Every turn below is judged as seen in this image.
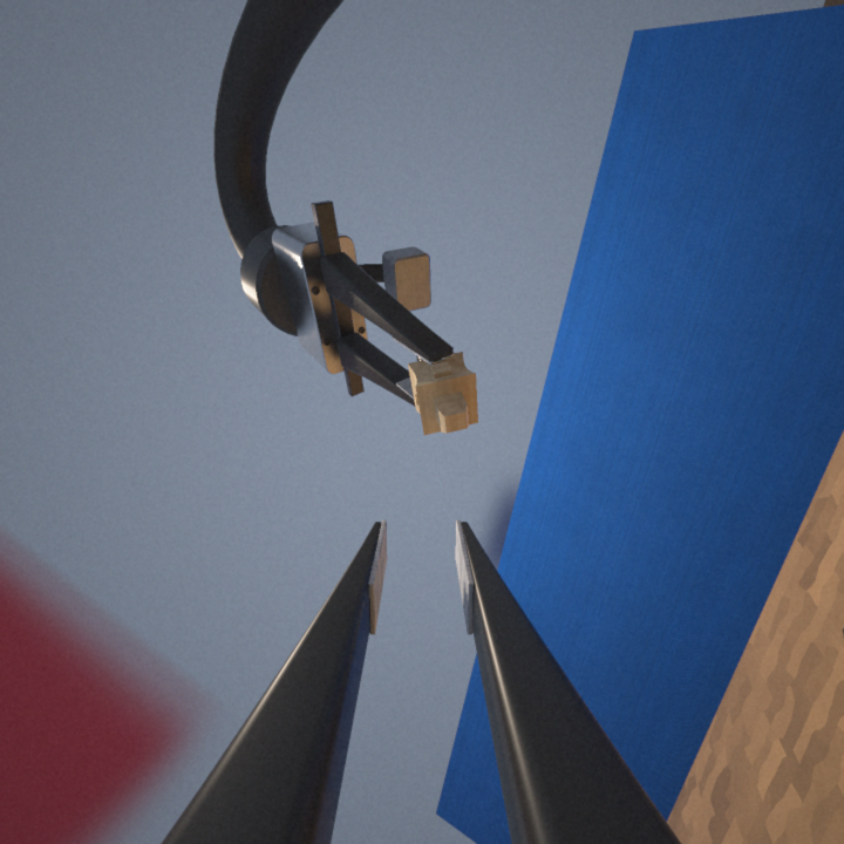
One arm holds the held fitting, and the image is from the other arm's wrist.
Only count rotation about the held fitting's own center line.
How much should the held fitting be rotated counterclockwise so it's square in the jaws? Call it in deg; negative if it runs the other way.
-5
